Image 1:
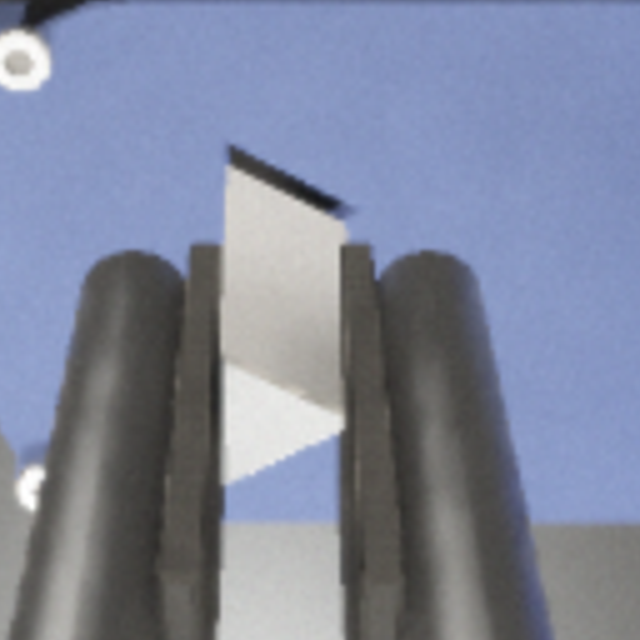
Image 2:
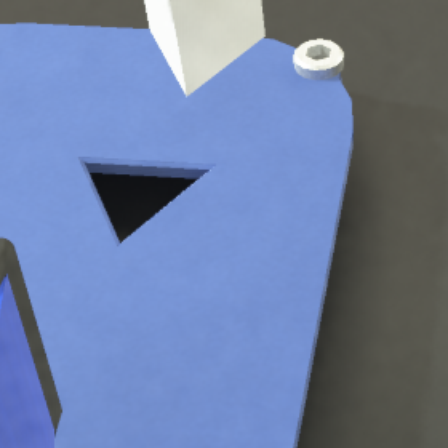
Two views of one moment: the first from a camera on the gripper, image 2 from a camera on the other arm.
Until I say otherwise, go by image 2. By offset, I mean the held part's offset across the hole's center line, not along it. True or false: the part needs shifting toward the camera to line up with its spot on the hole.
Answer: False

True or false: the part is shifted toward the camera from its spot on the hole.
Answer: True

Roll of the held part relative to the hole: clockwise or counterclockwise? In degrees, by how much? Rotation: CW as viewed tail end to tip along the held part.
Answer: 0.0 degrees

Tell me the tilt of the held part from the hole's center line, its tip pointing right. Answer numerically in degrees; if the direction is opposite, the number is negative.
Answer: 0.1

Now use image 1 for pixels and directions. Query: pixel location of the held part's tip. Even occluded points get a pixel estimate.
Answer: [267, 221]

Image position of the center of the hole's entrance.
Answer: [270, 209]

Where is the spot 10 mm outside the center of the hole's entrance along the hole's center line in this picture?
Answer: [270, 267]

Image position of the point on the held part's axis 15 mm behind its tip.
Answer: [267, 327]

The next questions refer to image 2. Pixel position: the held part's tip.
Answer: [201, 57]

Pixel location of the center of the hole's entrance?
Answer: [137, 187]

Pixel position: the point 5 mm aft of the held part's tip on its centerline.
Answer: [194, 13]

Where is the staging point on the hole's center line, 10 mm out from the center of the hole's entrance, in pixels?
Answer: [120, 114]

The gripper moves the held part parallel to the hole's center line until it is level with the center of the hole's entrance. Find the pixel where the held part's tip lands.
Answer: [223, 191]

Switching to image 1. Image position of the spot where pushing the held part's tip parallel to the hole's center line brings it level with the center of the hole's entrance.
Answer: [268, 124]

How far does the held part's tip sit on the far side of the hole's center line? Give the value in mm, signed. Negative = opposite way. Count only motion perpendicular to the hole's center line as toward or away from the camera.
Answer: -9
